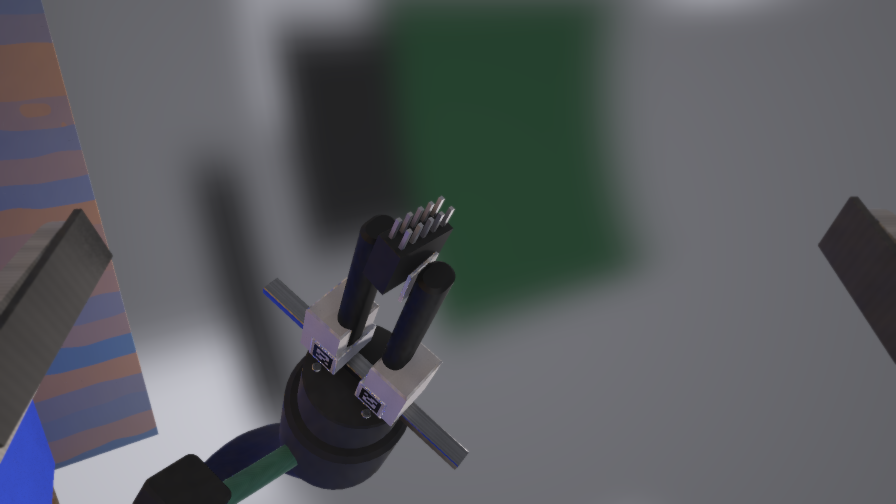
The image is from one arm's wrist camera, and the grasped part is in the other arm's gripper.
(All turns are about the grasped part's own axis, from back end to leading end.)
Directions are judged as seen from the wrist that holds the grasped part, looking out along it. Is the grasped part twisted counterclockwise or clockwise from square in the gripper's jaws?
Counterclockwise
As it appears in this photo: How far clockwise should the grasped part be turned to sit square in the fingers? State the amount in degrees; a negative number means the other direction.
-7
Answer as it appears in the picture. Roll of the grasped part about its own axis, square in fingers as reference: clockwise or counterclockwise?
Clockwise
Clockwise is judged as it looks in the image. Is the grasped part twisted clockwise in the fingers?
Yes
